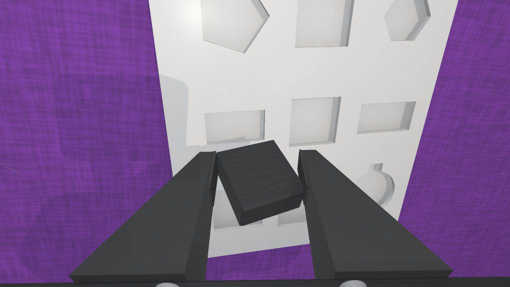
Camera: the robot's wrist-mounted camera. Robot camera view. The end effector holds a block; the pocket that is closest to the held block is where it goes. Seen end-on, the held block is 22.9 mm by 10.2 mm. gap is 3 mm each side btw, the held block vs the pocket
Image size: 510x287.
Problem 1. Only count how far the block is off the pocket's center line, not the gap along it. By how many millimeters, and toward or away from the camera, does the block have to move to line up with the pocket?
1.1 mm away from the camera.
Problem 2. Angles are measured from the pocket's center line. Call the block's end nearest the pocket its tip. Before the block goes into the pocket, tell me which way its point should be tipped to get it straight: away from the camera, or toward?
Away
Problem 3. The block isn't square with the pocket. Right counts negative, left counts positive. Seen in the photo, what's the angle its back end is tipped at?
-8°
